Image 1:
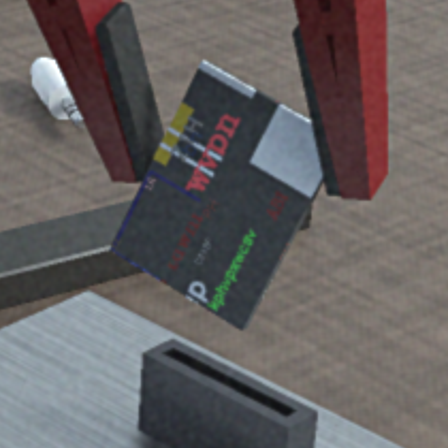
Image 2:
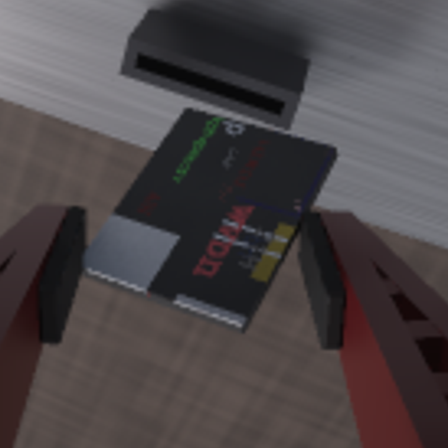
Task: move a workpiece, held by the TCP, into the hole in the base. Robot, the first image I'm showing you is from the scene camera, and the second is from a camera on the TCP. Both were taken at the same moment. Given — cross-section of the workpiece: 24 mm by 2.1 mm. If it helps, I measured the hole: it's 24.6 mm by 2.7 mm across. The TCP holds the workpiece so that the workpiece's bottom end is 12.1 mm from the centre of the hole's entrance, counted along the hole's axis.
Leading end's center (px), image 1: (177, 289)
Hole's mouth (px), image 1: (228, 381)
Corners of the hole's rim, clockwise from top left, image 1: (161, 353), (173, 347), (298, 410), (286, 417)
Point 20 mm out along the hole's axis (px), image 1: (238, 261)
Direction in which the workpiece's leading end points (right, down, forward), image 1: [-0.43, 0.86, 0.26]
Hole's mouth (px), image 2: (209, 84)
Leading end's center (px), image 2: (260, 130)
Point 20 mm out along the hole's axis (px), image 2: (181, 143)
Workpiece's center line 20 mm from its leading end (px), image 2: (199, 231)
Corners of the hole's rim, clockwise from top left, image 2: (137, 52), (285, 101), (280, 116), (134, 67)
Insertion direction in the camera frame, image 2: [0.22, -0.42, 0.88]
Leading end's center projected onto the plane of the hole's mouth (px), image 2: (271, 95)
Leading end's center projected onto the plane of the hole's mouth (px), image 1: (172, 359)
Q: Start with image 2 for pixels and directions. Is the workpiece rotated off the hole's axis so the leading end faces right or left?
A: Right
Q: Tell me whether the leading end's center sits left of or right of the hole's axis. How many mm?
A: 10 mm right
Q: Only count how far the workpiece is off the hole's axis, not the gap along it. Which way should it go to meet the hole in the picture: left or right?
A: Left
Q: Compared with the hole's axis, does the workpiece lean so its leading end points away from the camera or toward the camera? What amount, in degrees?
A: 22° toward
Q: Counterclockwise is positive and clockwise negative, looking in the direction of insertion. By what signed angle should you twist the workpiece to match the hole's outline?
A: -15°
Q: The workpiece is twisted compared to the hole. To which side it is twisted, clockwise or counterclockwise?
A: Counterclockwise
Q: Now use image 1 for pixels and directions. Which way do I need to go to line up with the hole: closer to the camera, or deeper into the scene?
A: Closer to the camera.
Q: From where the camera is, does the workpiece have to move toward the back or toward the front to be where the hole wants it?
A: front
